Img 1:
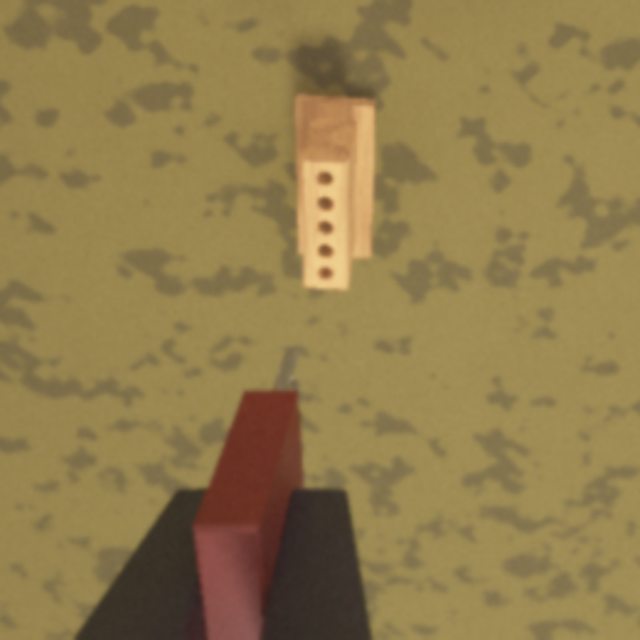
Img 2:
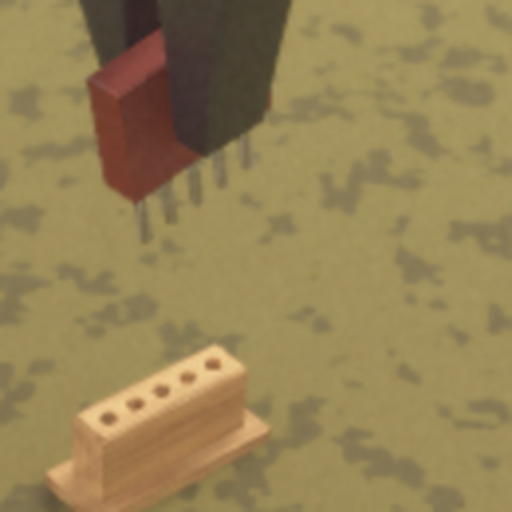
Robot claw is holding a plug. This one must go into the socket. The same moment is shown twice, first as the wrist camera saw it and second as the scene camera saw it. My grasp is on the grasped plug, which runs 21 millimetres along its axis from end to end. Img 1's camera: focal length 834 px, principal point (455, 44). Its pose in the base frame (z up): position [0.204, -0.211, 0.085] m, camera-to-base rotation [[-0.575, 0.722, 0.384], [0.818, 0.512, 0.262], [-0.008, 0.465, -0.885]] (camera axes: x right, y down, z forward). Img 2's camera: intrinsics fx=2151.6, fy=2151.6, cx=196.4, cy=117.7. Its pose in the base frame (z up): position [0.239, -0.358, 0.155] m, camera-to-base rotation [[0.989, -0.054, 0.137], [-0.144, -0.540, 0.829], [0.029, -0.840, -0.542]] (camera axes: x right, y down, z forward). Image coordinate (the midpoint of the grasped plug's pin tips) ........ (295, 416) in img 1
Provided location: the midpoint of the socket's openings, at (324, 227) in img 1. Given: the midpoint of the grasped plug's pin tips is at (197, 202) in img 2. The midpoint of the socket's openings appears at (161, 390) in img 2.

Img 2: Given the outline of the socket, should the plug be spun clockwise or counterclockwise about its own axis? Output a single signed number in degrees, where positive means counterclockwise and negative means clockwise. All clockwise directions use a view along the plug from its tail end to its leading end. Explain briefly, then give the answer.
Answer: Across its leading end, its midline runs from (141, 242) to (251, 162)
Matched to the socket, that would run from (138, 240) to (255, 164)
So it's rolled about 4° counterclockwise
Answer: -4
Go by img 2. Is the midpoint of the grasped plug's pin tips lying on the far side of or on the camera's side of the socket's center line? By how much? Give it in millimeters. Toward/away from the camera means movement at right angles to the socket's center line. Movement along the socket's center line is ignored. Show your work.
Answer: Img 2: leading end at (197, 202), socket at (161, 390)
Img 1: leading end at (295, 416), socket at (324, 227)
Let g be the gap along the axis, d the offset away from img 2's camera, and s the offset to the right in img 2
s ≈ 3.1 mm
In img 2 it looks 18.7 mm out along the axis: 0.77 g + 0.64 d - 0.01 s = 18.7
In img 1 it looks 1.2 mm across the axis (right is positive): 0.86 d - 0.5 s = 1.2
Solving: g = 21.7 mm, d = 3.2 mm
Answer: 3.2 mm to the far side
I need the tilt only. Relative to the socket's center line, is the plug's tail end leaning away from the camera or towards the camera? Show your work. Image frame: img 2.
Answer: Leading end at (197, 202)
10 mm back along its center line: (187, 126)
If it were straight, that would be at (200, 118)
The difference has a component of 7.6 px towards the camera
At about 5.6 px/mm, that's 7.6 / 5.6 = 1.4 mm
Its tail end leans asin(1.4 / 10) = 8° that way, so its leading end points away from the camera
Answer: Towards
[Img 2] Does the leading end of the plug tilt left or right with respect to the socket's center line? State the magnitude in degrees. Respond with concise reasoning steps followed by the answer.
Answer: Leading end at (197, 202)
10 mm back along its center line: (187, 126)
If it were straight, that would be at (200, 118)
The difference has a component of 13.2 px left
At about 10.29 px/mm, that's 13.2 / 10.29 = 1.3 mm
Its tail end leans asin(1.3 / 10) = 7° that way, so its leading end points right
Answer: 7 degrees right
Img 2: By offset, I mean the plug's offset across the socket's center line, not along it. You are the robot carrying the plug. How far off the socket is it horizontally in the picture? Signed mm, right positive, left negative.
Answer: +3.1 mm
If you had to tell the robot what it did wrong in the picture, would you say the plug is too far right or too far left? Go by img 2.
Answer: I'd say it's too far right.
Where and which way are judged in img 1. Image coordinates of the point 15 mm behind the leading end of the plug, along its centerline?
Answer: (257, 555)
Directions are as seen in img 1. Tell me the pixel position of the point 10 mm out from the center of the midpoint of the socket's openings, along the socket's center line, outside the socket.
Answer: (311, 290)
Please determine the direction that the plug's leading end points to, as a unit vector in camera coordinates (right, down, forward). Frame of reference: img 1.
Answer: [0.02, -0.29, 0.96]
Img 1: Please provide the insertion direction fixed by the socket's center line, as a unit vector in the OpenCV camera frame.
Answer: [0.01, -0.47, 0.89]
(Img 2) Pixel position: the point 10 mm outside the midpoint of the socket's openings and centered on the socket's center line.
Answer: (163, 314)
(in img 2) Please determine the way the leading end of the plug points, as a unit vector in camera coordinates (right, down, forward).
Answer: [0.10, 0.75, 0.65]
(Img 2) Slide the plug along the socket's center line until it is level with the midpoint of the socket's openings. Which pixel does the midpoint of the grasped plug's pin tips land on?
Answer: (191, 371)
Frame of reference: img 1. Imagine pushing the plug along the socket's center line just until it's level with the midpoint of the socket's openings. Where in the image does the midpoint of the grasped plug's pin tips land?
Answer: (328, 257)
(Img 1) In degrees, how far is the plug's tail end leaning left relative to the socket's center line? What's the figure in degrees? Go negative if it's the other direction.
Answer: 3
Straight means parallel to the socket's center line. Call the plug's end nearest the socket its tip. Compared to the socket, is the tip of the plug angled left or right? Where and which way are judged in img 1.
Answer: Right.
